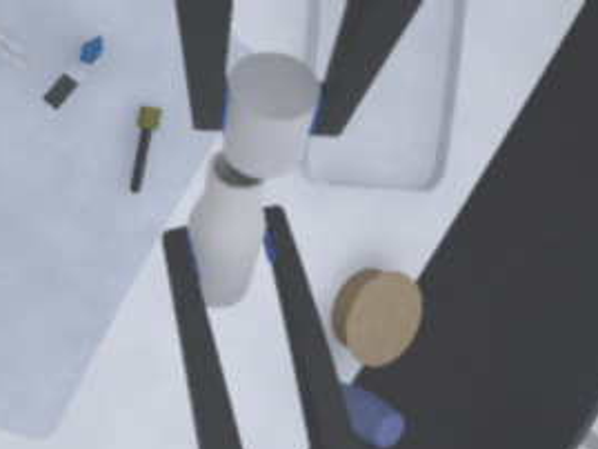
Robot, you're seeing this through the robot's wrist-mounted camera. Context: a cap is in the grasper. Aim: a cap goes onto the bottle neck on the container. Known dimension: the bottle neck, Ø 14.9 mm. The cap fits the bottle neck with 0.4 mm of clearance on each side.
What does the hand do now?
Tilt the cap's rear end 10.5 degrees away from the viewer, pivoting on its leading end. Move the cap 4 mm to the left and 4 mm toward the viewer. Then guide it straight on.

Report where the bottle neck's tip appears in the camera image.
(238, 168)

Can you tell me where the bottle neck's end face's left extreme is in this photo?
(208, 162)

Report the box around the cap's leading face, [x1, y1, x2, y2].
[222, 115, 301, 179]

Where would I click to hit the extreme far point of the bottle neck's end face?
(243, 147)

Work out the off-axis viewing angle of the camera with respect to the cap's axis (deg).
33.3 degrees

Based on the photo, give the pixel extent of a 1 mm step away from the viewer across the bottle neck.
3.0

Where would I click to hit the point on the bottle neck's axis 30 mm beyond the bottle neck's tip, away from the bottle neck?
(256, 80)

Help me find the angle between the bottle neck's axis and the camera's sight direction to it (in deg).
41.5 degrees

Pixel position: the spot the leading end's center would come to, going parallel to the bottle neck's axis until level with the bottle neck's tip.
(258, 160)

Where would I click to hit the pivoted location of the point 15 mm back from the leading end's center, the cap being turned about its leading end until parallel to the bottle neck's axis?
(272, 103)
